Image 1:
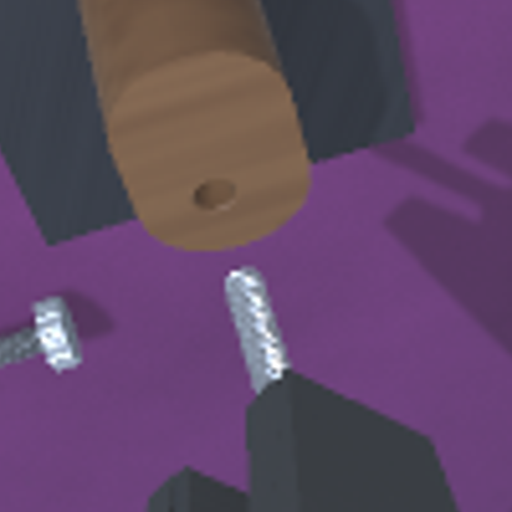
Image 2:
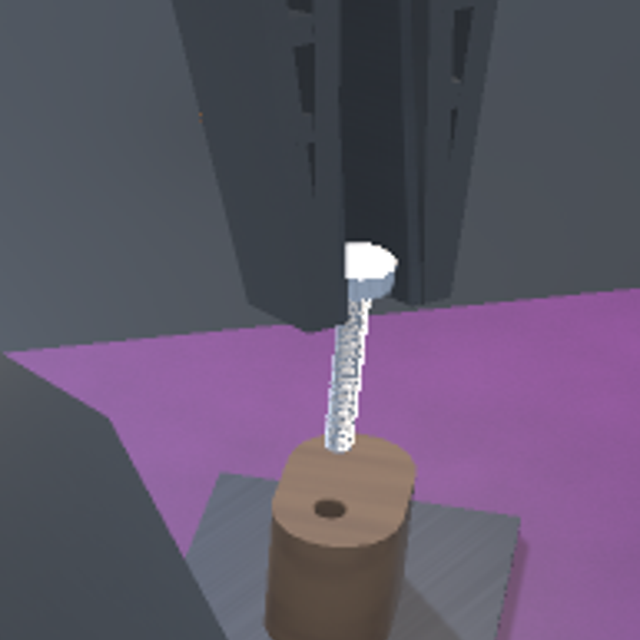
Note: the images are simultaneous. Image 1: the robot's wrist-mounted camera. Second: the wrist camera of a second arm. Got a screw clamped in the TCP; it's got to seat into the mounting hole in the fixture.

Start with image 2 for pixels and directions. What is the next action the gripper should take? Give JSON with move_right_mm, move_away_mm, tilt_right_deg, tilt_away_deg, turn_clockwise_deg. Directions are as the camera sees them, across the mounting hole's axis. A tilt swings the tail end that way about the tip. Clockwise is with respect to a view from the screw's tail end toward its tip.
{"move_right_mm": -0.3, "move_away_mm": 0.5, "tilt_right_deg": -1, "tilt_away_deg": 1, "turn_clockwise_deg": 0}
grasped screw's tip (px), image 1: (242, 280)
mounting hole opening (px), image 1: (215, 196)
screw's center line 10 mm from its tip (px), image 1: (266, 359)
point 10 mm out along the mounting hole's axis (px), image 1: (235, 267)
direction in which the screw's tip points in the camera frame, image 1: [-0.28, -0.81, 0.51]
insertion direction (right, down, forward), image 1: [-0.25, -0.81, 0.53]
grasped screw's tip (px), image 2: (338, 445)
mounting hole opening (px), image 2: (330, 508)
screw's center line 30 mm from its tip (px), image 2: (359, 263)
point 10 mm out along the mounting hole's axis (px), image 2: (335, 452)
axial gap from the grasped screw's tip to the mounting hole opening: 11.5 mm
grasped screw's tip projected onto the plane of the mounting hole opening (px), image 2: (332, 510)
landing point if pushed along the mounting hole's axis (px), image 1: (219, 197)
